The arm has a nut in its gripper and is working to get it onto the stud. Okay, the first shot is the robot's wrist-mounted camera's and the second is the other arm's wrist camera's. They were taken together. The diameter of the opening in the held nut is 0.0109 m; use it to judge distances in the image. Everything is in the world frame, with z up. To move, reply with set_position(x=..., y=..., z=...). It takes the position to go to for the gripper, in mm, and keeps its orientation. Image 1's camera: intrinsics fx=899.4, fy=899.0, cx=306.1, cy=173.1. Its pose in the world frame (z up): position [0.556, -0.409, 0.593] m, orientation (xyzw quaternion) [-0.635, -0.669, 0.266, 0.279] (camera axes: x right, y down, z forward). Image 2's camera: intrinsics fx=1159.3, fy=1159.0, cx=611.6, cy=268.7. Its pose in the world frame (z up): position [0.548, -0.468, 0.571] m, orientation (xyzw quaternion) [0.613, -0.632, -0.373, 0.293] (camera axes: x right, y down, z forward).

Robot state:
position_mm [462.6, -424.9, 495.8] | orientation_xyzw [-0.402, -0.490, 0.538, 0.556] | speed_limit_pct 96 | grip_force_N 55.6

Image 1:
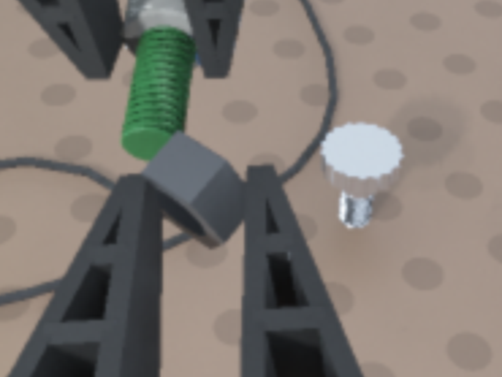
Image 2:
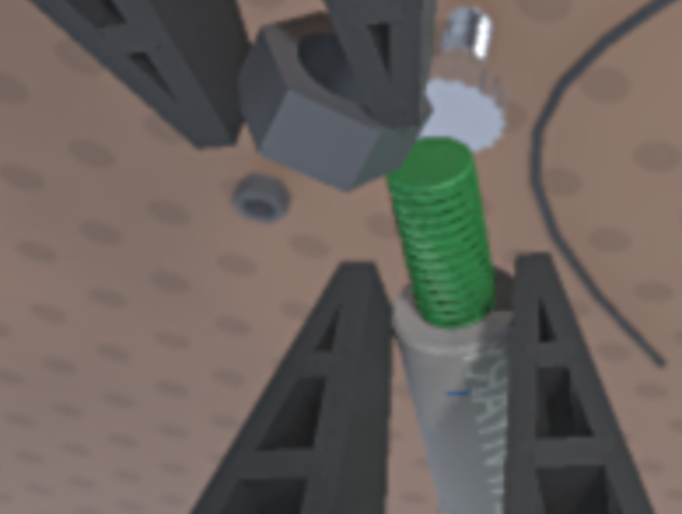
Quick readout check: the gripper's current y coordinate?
-424.9 mm

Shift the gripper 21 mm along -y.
set_position(x=462.6, y=-445.9, z=495.8)
